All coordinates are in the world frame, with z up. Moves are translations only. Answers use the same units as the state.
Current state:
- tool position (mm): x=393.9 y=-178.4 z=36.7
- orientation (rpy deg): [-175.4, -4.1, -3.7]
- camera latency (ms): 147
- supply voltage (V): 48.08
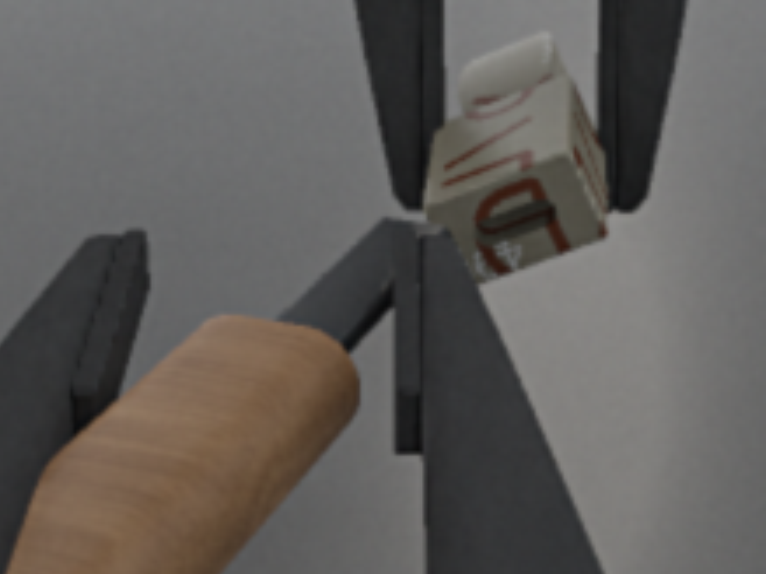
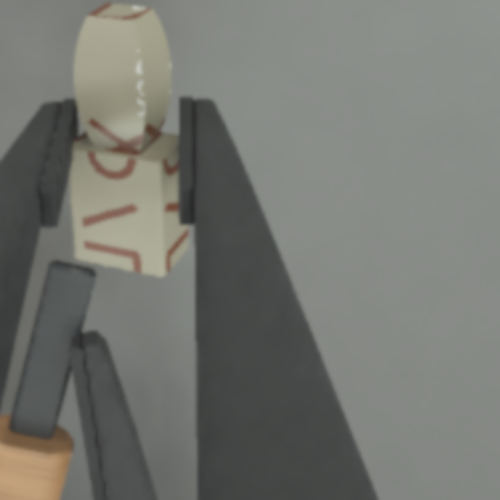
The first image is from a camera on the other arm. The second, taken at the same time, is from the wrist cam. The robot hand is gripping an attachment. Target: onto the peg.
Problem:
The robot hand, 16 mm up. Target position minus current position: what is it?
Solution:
x=0.0 y=0.0 z=16.0
